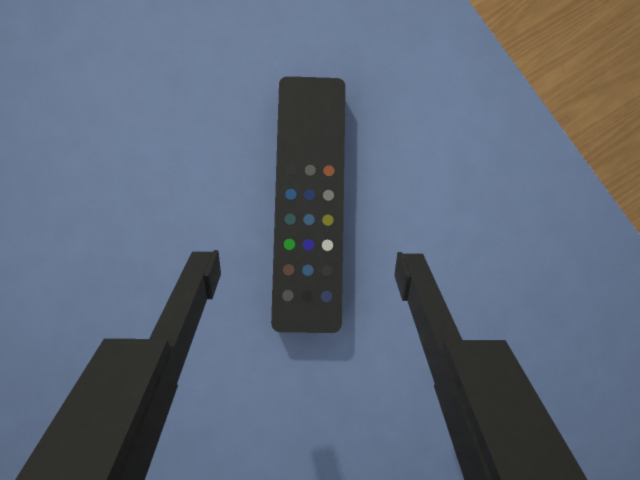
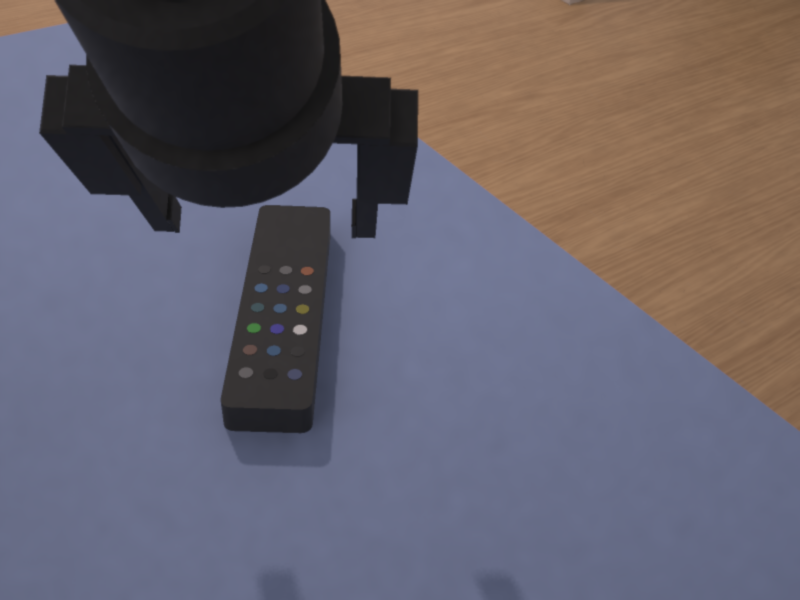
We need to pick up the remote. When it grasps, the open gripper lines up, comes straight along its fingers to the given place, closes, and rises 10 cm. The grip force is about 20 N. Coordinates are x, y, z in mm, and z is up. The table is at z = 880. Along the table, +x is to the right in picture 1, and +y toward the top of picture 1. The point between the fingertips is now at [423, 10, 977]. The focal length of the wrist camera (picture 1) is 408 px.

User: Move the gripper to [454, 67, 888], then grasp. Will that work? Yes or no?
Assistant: No
